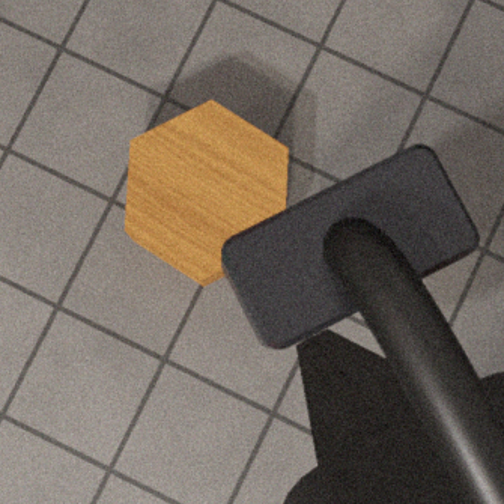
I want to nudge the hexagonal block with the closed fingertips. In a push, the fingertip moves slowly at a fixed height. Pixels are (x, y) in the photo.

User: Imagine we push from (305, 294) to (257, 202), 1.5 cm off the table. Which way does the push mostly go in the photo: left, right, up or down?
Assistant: up

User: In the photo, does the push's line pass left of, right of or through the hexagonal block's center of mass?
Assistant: Right of it

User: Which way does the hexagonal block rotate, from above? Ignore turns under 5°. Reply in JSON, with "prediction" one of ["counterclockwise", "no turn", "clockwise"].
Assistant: {"prediction": "counterclockwise"}
